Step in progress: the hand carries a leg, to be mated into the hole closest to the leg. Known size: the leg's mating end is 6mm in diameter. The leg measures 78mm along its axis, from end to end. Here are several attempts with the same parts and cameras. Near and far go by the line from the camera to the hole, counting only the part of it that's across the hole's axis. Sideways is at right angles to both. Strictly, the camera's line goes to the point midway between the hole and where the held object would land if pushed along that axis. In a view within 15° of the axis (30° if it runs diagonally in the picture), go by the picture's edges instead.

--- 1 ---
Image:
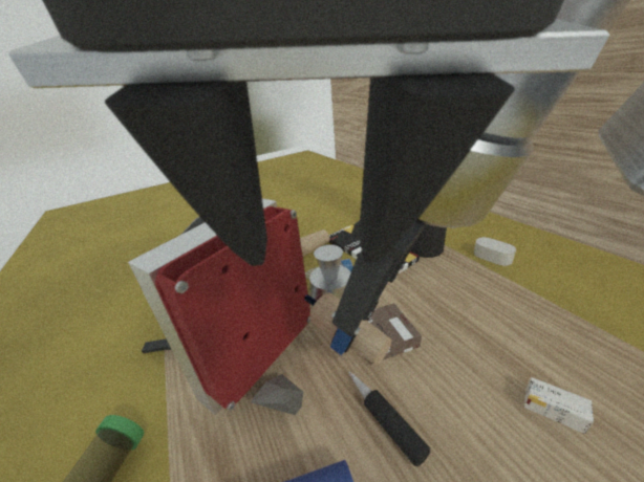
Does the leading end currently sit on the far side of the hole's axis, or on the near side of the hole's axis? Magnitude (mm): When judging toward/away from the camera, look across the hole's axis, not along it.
2 mm to the near side

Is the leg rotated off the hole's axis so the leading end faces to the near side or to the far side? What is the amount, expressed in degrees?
1 degree to the far side

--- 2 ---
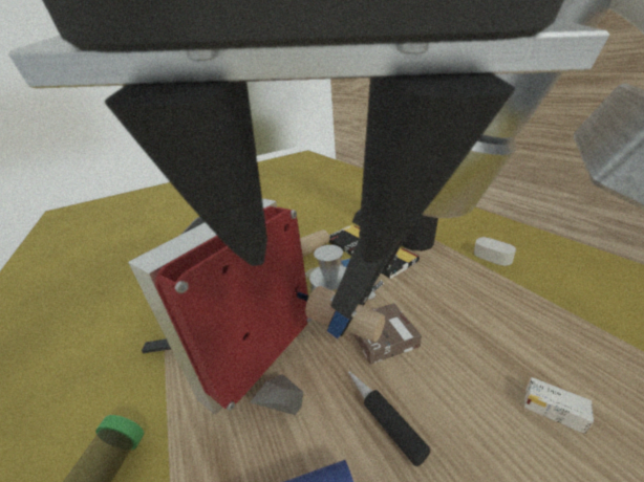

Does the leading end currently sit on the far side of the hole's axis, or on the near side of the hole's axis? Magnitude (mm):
3 mm to the far side

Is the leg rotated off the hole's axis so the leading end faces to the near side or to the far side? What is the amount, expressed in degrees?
2 degrees to the near side
